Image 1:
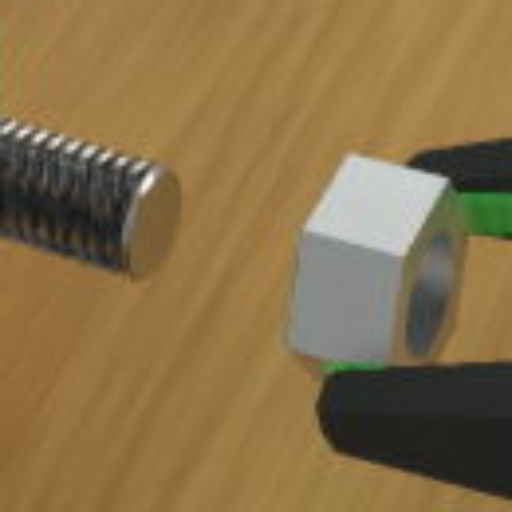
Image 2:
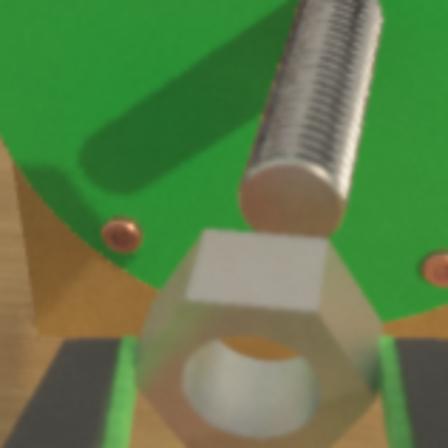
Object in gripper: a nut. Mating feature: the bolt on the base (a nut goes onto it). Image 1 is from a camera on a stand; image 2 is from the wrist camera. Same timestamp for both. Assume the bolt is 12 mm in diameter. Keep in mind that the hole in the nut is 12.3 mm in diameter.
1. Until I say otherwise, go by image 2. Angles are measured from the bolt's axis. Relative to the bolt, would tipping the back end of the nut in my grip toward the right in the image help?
No

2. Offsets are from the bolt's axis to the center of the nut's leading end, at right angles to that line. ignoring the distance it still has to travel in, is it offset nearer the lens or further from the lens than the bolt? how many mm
nearer the lens, 0.9 mm

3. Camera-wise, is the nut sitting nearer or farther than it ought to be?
nearer

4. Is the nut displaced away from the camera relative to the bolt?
No
